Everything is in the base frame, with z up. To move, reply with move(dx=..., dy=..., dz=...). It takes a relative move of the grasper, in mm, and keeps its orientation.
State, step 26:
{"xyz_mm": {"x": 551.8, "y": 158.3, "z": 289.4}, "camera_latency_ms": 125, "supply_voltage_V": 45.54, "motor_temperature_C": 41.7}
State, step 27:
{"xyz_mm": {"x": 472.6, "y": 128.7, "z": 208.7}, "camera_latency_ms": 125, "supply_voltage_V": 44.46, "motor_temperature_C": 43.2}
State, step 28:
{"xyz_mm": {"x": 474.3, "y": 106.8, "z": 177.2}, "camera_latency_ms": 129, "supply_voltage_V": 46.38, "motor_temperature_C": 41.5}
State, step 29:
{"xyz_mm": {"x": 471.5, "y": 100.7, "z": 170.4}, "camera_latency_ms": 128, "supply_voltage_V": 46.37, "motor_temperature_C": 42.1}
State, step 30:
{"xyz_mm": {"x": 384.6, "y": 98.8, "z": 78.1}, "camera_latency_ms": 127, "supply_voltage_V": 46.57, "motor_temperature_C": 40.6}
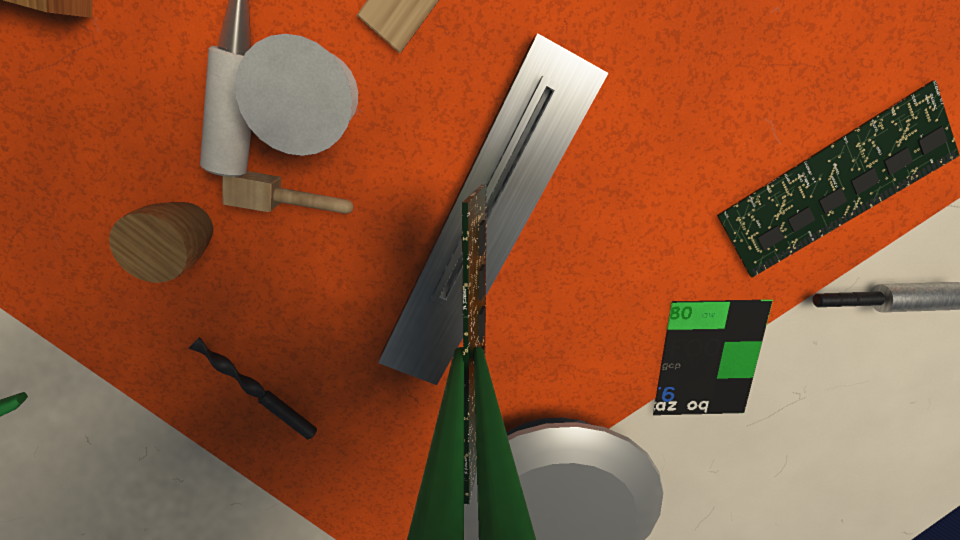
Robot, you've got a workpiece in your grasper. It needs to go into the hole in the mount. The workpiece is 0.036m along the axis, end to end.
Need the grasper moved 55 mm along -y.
move(dx=0.0, dy=-55.0, dz=0.0)
